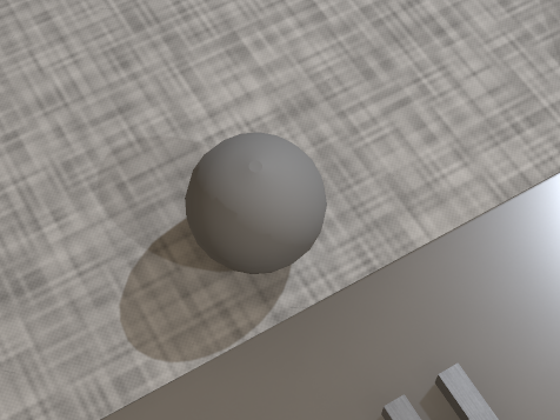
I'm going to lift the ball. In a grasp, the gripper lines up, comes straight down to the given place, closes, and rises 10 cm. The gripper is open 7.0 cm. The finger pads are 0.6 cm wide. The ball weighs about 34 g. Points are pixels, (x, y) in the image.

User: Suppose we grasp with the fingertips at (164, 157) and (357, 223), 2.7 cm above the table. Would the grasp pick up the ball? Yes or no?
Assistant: Yes
